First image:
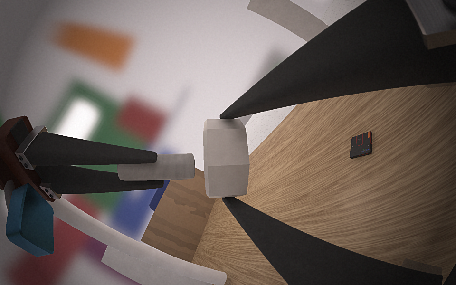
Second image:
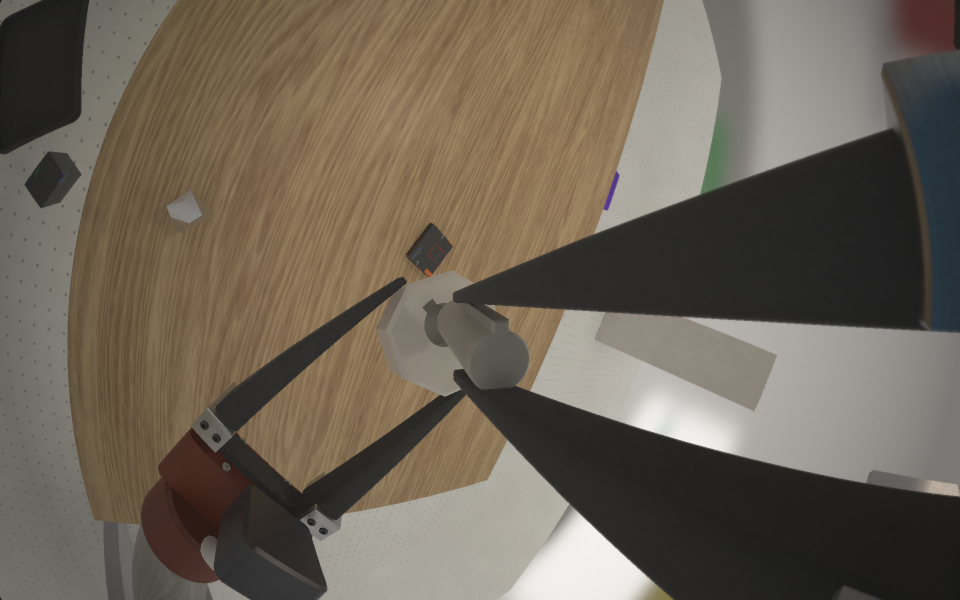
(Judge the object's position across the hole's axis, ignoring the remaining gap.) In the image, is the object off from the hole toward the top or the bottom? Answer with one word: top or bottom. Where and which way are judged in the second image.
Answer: top
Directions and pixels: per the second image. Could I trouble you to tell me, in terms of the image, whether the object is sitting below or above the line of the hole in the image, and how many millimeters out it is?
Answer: Above, 1.8 mm
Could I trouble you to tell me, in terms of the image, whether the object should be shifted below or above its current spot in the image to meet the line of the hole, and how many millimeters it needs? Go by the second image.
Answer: Below, 1.8 mm
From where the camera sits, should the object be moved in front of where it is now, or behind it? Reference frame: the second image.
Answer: in front
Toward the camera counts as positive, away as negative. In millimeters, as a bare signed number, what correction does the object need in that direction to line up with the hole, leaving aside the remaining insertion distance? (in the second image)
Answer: 1.7
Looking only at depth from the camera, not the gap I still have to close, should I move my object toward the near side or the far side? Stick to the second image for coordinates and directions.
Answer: Toward the near side.
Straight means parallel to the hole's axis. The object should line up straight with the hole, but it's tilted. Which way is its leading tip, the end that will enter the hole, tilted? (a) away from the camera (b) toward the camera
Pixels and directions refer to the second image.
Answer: a
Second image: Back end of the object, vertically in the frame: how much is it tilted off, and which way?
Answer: 12°, down
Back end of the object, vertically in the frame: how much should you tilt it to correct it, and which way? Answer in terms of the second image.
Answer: 12°, up
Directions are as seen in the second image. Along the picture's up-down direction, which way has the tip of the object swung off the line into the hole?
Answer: Upward
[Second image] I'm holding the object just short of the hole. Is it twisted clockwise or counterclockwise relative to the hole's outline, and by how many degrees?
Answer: Clockwise, 37 degrees.
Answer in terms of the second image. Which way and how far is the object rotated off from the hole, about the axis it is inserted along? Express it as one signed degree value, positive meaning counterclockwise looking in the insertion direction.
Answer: -37°
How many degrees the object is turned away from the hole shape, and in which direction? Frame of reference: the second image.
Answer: 37° clockwise
